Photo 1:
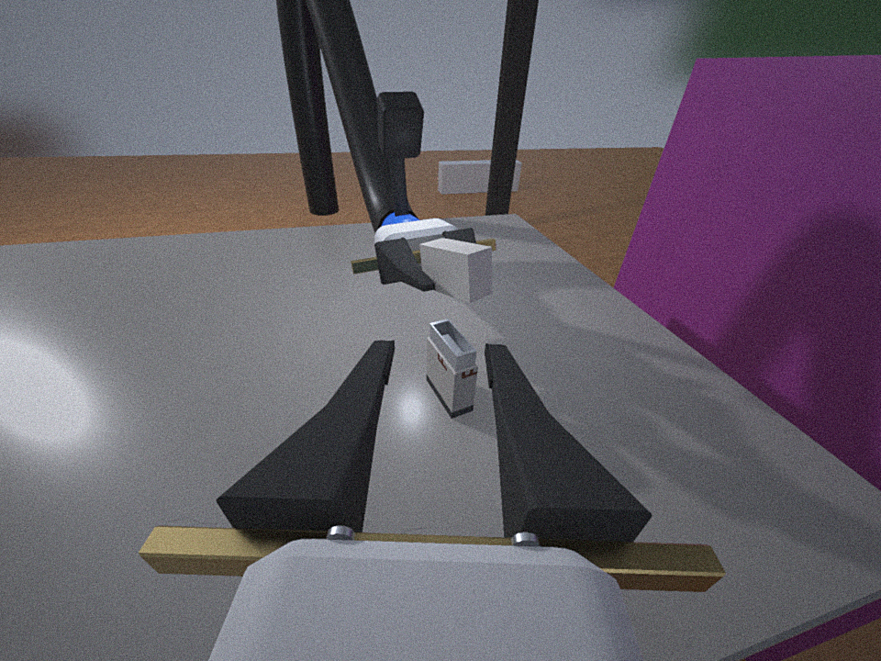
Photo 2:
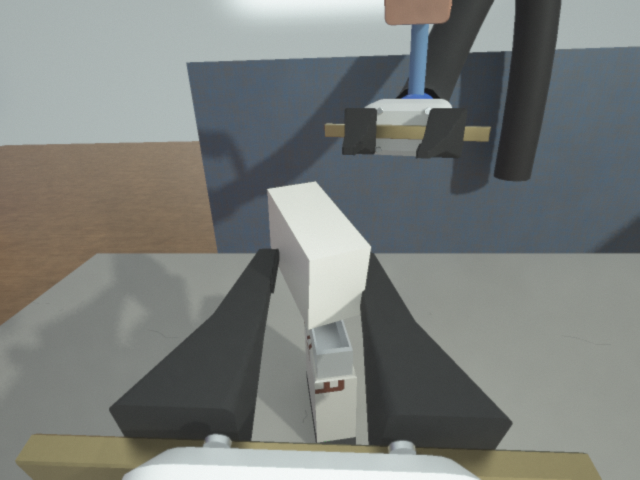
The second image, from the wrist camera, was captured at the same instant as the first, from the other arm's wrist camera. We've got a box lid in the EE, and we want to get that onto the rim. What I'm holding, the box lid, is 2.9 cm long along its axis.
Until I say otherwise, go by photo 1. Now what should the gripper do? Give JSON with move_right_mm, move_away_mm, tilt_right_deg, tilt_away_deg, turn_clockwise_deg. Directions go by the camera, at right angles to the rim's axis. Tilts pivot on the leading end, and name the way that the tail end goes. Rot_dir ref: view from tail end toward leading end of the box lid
{"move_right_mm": -1.1, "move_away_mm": -12.0, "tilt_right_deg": 7, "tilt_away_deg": -9, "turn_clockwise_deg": 14}
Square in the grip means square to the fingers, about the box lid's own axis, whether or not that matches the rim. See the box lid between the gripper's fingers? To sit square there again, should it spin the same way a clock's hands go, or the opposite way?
It should spin the same way as a clock's hands, by 23°.
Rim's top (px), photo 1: (452, 336)
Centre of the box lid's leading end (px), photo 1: (456, 290)
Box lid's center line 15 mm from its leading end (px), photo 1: (455, 268)
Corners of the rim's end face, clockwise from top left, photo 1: (429, 323), (448, 318), (476, 350), (456, 356)
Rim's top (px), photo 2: (326, 321)
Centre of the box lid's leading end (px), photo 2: (311, 279)
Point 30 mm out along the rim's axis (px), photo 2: (325, 261)
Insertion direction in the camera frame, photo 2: [0.03, 0.91, 0.42]
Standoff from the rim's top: 28 mm
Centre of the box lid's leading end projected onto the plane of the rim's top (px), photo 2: (313, 338)
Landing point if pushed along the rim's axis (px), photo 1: (454, 326)
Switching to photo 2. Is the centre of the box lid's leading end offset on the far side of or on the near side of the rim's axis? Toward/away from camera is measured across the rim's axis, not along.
Near side
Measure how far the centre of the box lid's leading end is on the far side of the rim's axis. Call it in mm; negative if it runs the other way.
-11
